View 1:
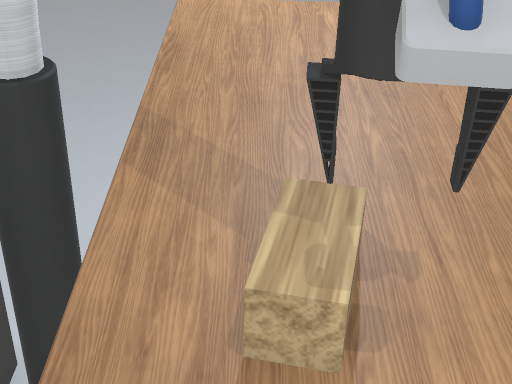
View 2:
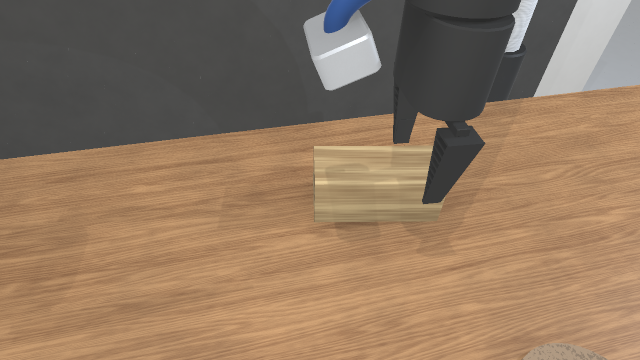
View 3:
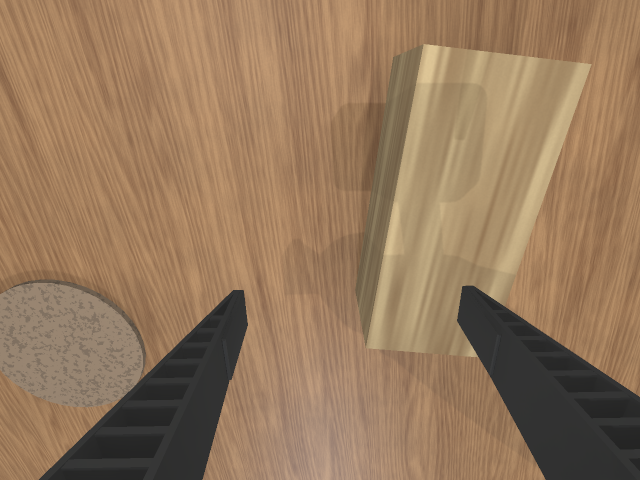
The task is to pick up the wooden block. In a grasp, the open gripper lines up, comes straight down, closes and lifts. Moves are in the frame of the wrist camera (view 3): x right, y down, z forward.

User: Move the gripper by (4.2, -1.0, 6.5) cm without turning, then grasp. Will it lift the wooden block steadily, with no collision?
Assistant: Yes

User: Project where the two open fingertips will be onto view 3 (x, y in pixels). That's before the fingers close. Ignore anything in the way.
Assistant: (352, 264) and (491, 261)

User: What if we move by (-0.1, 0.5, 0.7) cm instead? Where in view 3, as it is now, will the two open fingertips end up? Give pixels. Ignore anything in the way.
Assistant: (248, 319) and (450, 315)

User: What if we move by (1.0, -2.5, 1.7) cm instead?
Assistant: (281, 233) and (468, 229)
